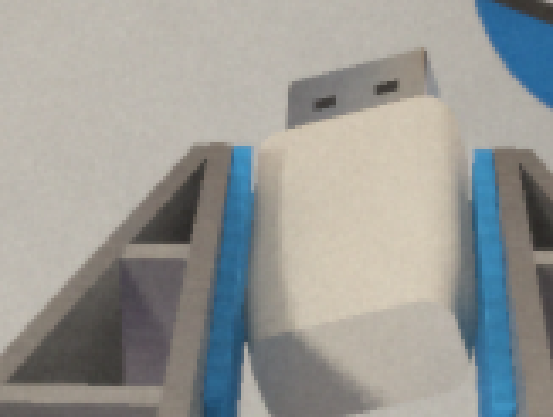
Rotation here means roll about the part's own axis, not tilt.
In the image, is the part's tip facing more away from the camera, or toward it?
Away
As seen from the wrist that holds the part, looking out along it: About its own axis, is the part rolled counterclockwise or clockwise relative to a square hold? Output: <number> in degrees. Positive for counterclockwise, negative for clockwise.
17
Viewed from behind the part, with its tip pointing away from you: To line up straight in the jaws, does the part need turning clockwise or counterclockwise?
Clockwise
